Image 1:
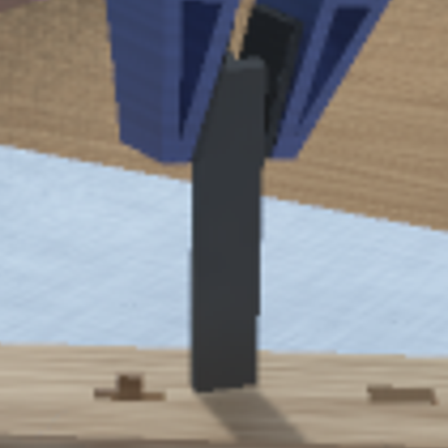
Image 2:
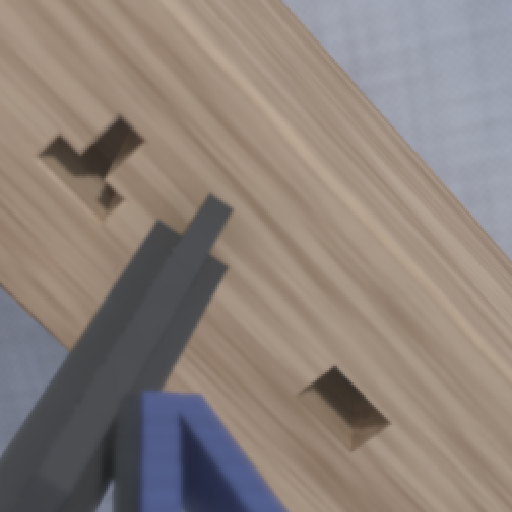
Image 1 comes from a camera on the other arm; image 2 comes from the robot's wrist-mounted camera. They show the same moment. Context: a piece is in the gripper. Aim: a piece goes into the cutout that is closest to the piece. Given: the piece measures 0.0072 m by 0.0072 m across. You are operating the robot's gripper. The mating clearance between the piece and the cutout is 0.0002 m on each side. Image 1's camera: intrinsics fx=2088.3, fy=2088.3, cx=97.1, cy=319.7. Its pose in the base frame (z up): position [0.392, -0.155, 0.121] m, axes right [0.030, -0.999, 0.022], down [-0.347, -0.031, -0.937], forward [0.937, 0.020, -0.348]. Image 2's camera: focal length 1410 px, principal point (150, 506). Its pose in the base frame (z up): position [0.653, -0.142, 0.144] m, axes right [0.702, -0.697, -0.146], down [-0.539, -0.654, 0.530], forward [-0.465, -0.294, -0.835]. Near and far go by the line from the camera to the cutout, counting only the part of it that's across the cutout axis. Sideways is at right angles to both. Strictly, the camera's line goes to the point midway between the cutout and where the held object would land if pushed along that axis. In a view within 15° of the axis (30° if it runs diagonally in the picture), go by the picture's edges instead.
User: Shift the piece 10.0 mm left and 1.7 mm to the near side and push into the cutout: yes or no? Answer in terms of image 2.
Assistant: No. Swing the piece's rear end 6.1° right and 9.5° to the near side, pivoting on its tip. Roll it 14.9° clockwise, as seen from its rear end. Then make that move, and slide it straight in.
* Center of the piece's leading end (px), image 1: (217, 372)
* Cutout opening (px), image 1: (130, 386)
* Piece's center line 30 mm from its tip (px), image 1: (221, 135)
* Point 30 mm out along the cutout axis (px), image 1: (138, 129)
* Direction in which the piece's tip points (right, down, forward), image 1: [0.02, 0.85, 0.52]
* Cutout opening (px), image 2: (99, 161)
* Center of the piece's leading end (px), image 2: (200, 232)
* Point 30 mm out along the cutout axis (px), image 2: (18, 310)
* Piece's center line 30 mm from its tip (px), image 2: (79, 435)
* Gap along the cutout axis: 1.1 mm
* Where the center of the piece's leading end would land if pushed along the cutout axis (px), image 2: (202, 227)
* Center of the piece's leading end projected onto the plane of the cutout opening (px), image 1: (217, 381)
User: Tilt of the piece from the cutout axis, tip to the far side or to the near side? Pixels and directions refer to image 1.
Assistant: Far side
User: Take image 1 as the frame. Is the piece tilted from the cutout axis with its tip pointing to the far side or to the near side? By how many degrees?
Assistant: Far side, 11.1°
